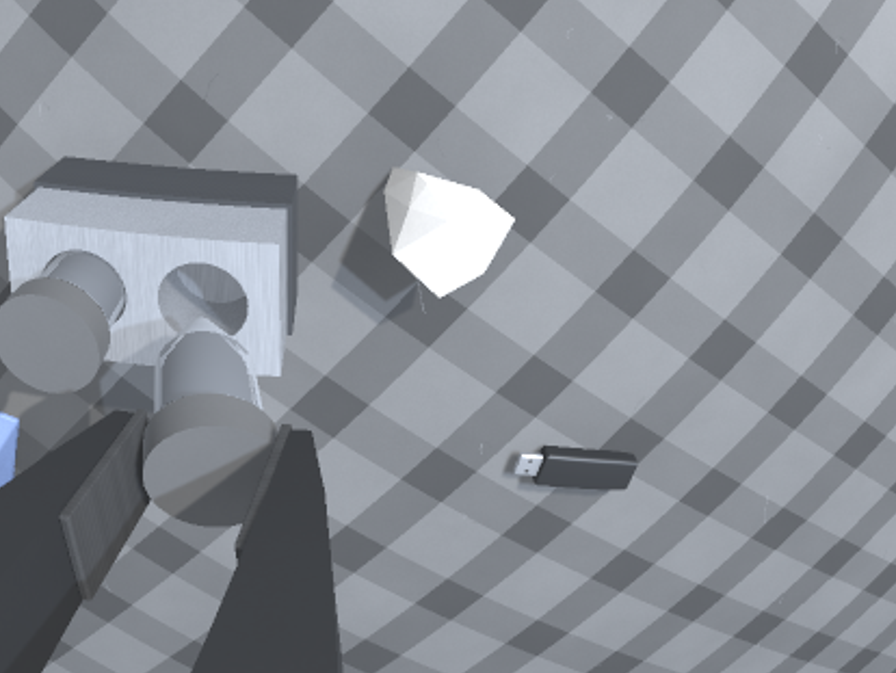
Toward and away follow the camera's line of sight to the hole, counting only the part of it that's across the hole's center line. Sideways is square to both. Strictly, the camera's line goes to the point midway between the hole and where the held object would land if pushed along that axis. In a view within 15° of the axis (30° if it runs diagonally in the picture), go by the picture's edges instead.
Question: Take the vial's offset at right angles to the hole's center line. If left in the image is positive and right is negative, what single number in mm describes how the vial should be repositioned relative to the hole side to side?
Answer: +1.4 mm
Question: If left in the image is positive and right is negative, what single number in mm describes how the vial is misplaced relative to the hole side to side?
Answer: -1.4 mm
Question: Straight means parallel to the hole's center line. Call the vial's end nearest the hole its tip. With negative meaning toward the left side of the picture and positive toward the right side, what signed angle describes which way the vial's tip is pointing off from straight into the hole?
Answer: -12°
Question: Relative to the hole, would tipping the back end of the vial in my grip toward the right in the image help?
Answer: No
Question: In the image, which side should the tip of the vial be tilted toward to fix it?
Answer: Right
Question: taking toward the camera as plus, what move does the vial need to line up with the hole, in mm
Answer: -1.5 mm
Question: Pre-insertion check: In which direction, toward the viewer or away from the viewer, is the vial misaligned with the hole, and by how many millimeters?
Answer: Toward the viewer, 1.5 mm
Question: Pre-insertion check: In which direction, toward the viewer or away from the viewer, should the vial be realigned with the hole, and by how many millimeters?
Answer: Away from the viewer, 1.5 mm
